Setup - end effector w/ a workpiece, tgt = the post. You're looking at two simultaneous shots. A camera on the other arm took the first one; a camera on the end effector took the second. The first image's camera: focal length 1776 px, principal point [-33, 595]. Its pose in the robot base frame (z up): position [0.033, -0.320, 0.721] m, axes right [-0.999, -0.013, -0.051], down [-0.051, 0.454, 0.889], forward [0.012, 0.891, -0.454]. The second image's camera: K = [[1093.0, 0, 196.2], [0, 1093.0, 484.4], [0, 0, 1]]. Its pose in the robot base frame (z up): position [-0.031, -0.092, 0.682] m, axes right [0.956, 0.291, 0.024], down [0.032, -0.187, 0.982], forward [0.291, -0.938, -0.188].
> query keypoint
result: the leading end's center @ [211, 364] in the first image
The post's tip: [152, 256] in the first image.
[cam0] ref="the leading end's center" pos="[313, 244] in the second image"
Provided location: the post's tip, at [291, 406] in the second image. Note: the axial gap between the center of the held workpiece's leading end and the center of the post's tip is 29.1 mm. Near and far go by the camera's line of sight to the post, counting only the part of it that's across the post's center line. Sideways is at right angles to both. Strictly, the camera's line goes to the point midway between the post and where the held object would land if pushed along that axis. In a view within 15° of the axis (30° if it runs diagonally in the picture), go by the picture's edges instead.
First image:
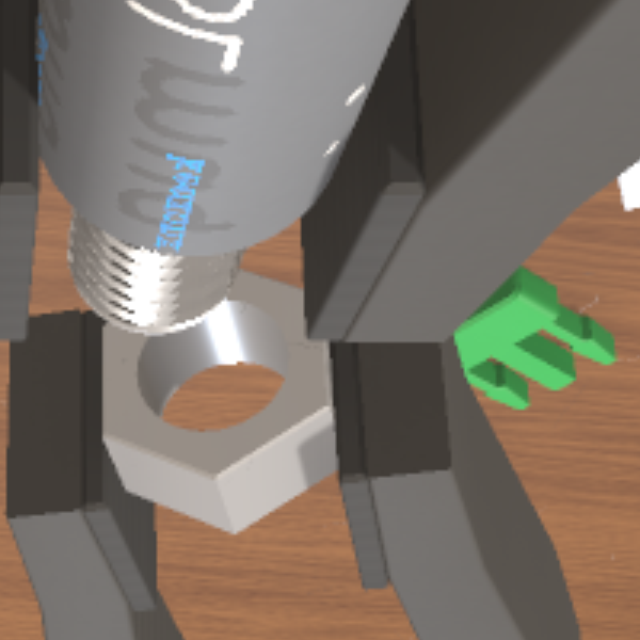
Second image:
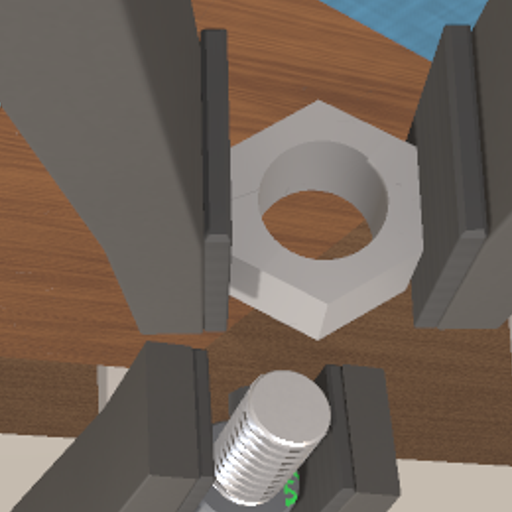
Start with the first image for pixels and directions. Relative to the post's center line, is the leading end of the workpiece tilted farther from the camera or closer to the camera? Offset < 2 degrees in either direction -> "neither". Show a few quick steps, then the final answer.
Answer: Leading end at [211, 364]
10 mm back along its center line: [230, 423]
If it were straight, that would be at [197, 403]
The difference has a component of 11.8 px closer to the camera
At about 10.54 px/mm, that's 11.8 / 10.54 = 1.1 mm
Its back end leans asin(1.1 / 10) = 6° that way, so its leading end points farther from the camera
Answer: Farther

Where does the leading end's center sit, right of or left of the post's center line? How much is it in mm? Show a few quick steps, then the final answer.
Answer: Leading end at [211, 364], post at [152, 256]
Gap along the axis ≈ 29.1 mm
Pushed straight on, it lands at [268, 216]
Its miss has a component of 98.9 px right
Scale that way ≈ 14.63 px/mm
Offset = 98.9 / 14.63 = 6.8 mm
Answer: 6.8 mm right

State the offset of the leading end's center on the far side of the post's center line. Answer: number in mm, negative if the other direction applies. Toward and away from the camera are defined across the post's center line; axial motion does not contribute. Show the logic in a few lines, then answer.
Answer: The first image: leading end at [211, 364], post at [152, 256]
The second image: leading end at [313, 244], post at [291, 406]
Let g be the gap along the axis, d the offset away from the first image's camera, and s the offset to the right in the first image
s ≈ 6.8 mm
In the first image it looks 7.6 mm out along the axis: 0.41 g - 0.91 d + 0.06 s = 7.6
In the second image it looks 15.5 mm out along the axis: 0.59 g + 0.48 d - 0.65 s = 15.5
Solving: g = 29.4 mm, d = 5.3 mm
Answer: 5.3

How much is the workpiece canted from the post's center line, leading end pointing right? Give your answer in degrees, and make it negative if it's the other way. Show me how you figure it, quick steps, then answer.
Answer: Leading end at [211, 364]
10 mm back along its center line: [230, 423]
If it were straight, that would be at [197, 403]
The difference has a component of 37.8 px right
At about 11.18 px/mm, that's 37.8 / 11.18 = 3.4 mm
Its back end leans asin(3.4 / 10) = 20° that way, so its leading end points left
Answer: -20
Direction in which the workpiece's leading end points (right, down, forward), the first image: [-0.29, -0.41, -0.86]
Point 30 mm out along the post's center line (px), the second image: [388, 272]
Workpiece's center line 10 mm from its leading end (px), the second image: [323, 200]
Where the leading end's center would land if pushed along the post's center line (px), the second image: [231, 380]
